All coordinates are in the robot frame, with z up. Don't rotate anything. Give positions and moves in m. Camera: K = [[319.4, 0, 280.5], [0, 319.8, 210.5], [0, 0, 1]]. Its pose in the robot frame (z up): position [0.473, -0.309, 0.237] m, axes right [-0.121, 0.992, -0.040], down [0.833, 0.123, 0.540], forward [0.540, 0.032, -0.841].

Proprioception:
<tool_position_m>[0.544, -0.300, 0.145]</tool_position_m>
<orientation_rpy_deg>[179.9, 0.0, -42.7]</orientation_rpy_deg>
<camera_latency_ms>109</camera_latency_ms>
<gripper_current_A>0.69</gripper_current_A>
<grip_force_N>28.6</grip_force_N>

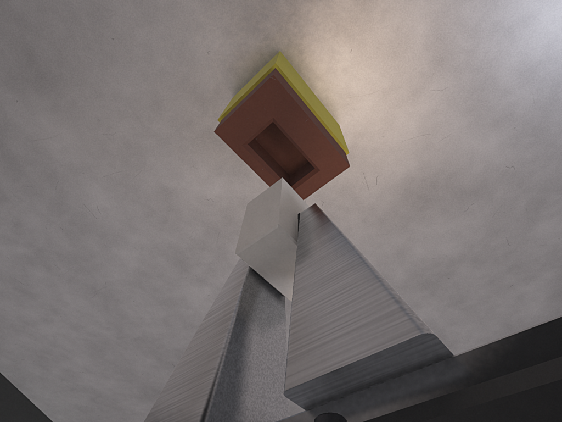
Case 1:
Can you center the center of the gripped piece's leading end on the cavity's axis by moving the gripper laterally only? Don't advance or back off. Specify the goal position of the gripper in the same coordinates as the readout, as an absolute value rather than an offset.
[0.543, -0.307, 0.145]
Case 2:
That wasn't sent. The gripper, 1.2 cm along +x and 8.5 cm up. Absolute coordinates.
[0.556, -0.300, 0.230]
